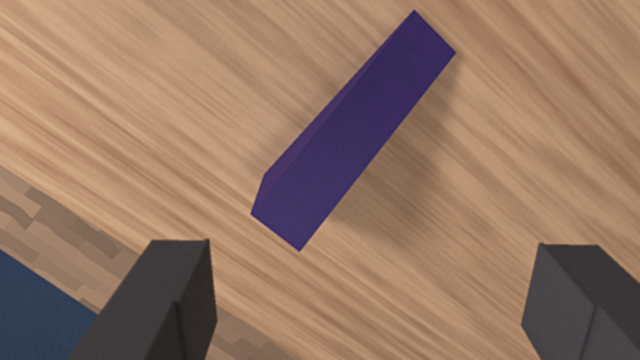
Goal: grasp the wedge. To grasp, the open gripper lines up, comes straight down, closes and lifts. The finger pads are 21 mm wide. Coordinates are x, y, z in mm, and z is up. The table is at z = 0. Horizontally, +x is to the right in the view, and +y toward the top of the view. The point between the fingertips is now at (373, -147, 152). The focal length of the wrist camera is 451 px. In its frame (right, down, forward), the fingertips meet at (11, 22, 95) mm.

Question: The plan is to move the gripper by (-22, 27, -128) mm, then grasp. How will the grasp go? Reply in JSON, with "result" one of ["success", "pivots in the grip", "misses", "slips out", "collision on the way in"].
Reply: {"result": "misses"}

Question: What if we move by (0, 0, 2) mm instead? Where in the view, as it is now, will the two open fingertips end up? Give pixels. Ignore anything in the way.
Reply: (212, 285) and (531, 289)

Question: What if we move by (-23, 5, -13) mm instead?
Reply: (128, 229) and (410, 232)

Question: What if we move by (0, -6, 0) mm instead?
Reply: (216, 305) and (523, 309)

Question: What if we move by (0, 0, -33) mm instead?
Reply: (241, 211) and (479, 214)

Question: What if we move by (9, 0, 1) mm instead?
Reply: (253, 283) and (571, 287)

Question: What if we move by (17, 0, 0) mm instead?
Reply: (296, 282) and (612, 285)
